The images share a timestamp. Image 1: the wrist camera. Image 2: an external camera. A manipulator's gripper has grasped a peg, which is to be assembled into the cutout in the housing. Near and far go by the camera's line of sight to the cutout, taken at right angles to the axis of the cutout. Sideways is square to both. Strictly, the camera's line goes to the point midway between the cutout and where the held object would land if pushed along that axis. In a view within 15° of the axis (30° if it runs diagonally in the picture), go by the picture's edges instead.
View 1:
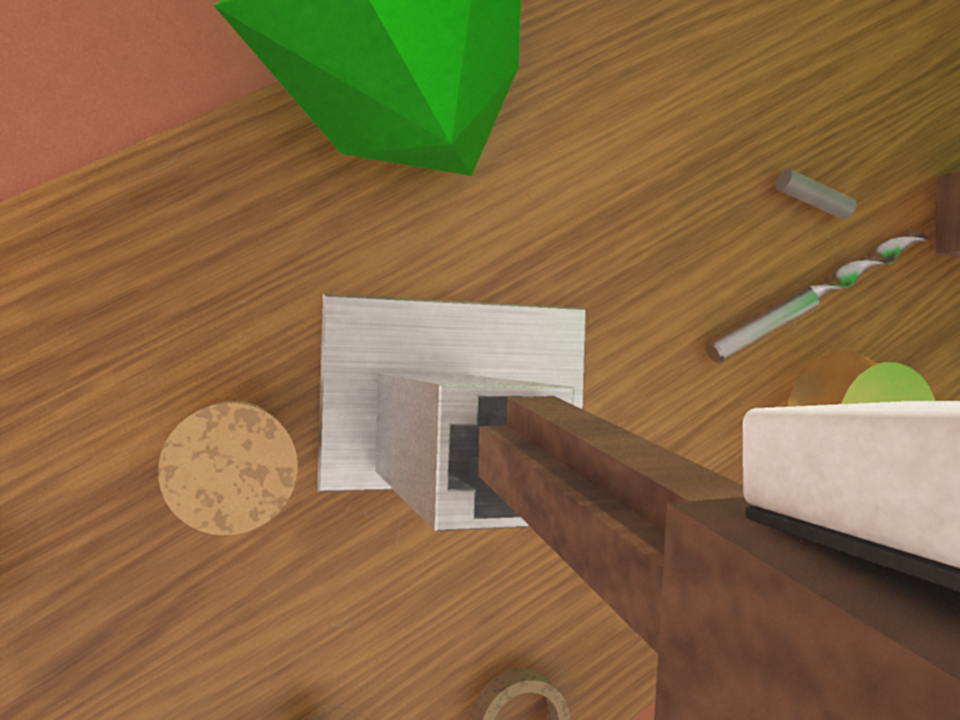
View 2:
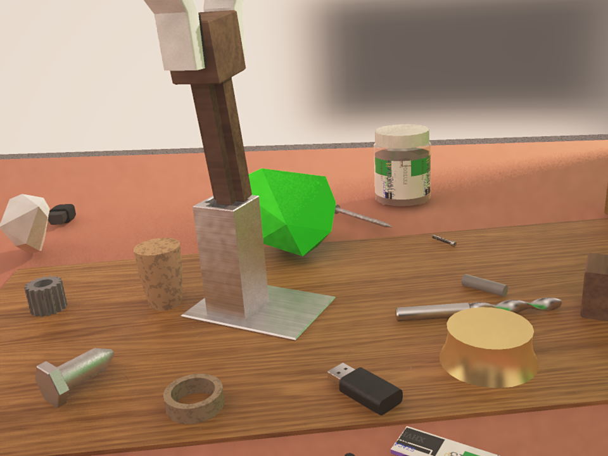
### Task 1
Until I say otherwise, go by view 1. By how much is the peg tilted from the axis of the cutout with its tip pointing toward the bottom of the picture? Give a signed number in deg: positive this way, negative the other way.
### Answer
-7
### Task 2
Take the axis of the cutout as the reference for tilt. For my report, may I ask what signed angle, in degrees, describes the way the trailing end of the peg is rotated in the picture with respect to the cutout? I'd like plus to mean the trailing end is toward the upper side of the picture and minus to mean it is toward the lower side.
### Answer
-7°
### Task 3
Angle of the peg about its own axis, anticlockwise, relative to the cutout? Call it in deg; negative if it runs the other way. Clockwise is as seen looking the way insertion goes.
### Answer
3
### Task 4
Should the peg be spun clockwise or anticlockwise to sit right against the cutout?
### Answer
clockwise
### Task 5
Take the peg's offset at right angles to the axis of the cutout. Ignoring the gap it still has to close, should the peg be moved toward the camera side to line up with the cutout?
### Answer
Yes
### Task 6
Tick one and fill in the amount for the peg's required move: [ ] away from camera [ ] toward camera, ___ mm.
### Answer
Toward camera, 3.0 mm
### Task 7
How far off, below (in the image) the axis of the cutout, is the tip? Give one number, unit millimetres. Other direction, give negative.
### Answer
-3.5
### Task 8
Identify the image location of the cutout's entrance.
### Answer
[507, 457]
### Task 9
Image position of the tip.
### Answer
[527, 446]
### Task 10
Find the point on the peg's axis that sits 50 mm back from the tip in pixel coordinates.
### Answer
[650, 534]
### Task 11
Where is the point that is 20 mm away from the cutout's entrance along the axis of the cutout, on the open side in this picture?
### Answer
[543, 472]
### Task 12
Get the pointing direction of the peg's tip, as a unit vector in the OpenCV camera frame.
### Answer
[-0.29, -0.14, 0.95]
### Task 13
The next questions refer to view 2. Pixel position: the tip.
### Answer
[233, 198]
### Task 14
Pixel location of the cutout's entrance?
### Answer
[226, 200]
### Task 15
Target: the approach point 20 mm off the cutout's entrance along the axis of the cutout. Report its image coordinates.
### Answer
[222, 170]
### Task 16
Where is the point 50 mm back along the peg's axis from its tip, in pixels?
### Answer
[218, 122]
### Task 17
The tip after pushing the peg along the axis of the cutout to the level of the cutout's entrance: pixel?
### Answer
[233, 200]
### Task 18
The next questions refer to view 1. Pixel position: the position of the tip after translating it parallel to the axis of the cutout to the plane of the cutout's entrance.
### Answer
[525, 446]
